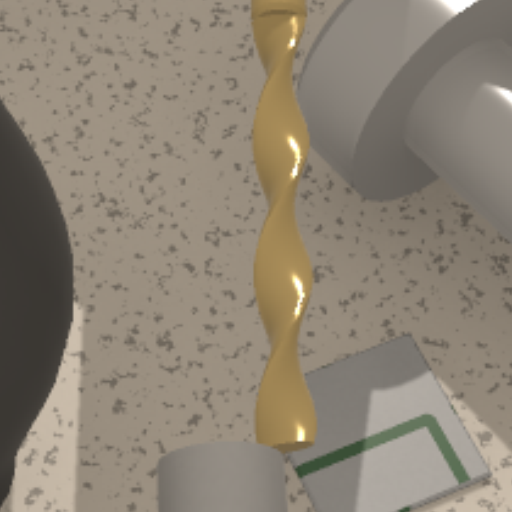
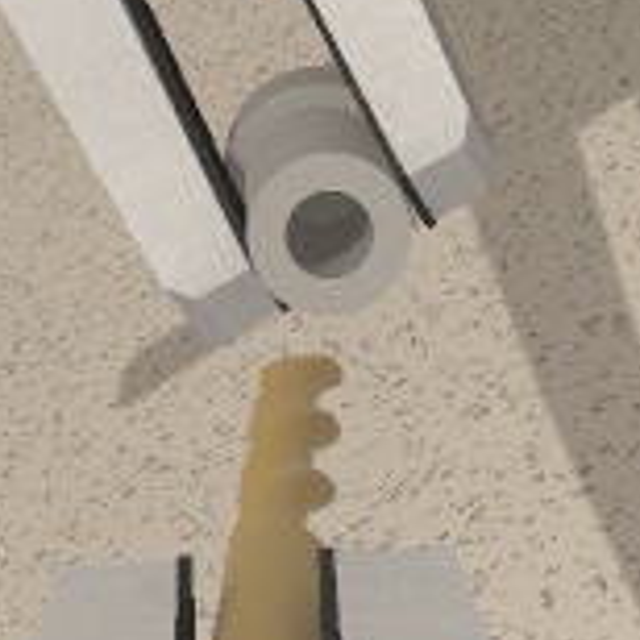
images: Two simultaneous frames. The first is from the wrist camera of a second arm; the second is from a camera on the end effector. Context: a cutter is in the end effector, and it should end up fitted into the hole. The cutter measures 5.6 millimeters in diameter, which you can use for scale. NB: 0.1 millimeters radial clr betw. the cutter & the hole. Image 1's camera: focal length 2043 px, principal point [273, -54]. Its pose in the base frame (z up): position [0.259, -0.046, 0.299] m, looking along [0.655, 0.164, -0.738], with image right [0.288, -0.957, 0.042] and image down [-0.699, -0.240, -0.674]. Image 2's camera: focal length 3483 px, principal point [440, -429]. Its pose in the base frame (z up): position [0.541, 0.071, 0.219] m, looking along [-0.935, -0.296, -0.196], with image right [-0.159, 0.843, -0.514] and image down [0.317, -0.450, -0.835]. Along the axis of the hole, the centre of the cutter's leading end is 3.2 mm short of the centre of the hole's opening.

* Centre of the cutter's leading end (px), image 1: [286, 447]
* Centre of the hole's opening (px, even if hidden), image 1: [220, 462]
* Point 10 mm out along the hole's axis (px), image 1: [214, 351]
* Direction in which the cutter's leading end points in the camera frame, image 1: [0.01, 0.85, -0.52]
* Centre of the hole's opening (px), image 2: [329, 234]
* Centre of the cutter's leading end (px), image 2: [301, 375]
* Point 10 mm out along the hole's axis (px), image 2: [334, 264]
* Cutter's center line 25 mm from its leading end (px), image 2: [289, 476]
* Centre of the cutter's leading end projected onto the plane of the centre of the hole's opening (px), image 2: [300, 364]
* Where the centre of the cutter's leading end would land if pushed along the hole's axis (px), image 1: [288, 483]
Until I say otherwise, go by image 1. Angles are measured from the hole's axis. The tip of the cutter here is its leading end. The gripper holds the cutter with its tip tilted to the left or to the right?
The tip is tilted to the left.
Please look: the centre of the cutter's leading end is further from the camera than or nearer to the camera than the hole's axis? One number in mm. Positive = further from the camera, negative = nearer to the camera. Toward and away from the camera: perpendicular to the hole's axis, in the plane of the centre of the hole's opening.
7
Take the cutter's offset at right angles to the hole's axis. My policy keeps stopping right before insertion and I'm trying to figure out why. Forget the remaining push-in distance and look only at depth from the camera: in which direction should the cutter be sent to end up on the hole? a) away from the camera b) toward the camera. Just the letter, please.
b
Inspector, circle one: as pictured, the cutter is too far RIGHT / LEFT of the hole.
Right
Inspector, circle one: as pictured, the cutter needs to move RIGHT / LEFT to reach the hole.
Left
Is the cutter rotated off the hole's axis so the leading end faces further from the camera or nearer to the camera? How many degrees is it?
1.0° further
